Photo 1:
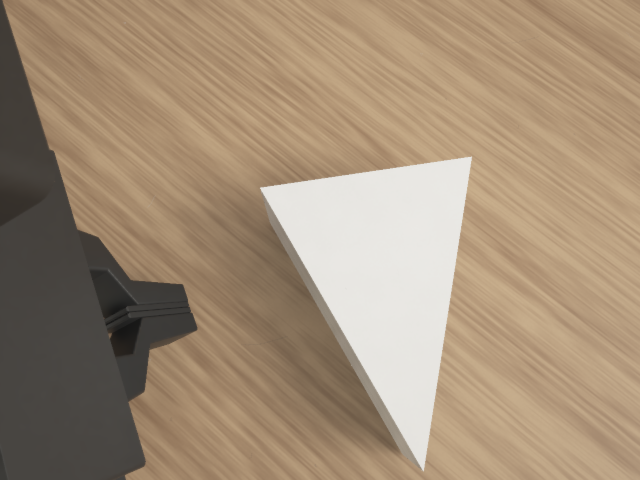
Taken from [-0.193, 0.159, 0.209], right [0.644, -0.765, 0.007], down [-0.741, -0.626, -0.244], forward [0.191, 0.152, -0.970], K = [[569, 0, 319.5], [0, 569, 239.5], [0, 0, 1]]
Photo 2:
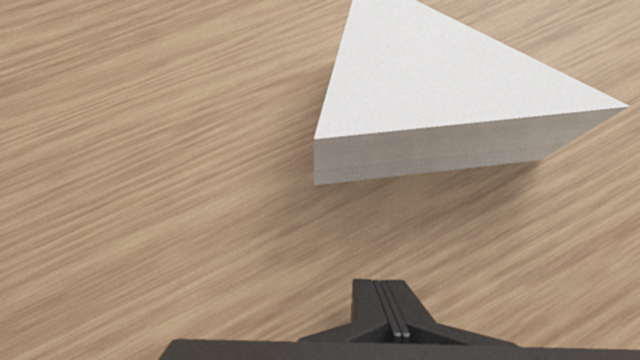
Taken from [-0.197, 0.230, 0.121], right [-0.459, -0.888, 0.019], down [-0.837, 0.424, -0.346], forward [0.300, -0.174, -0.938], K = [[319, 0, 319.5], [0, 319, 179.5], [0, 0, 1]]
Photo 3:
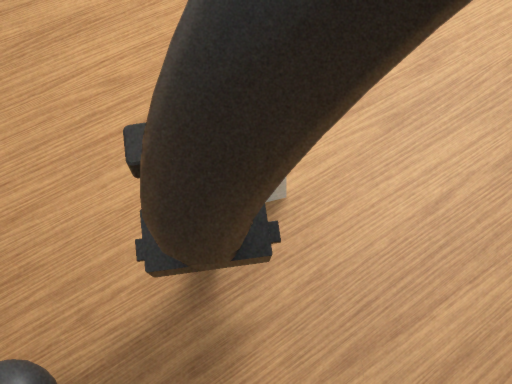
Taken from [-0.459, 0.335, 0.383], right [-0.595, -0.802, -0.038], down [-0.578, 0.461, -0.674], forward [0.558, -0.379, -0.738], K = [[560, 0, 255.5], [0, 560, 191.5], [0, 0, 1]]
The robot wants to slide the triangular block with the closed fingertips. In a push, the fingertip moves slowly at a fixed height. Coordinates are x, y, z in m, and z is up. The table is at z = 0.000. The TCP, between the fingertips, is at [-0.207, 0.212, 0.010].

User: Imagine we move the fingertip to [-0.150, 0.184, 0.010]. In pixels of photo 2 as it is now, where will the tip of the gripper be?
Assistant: [364, 129]

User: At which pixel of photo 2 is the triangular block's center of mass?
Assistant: [413, 102]

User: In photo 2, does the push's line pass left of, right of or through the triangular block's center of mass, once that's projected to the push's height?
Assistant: Left of it

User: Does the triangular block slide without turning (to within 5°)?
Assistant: No.

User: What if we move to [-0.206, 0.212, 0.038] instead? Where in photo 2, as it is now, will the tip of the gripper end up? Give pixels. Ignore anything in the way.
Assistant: [396, 295]
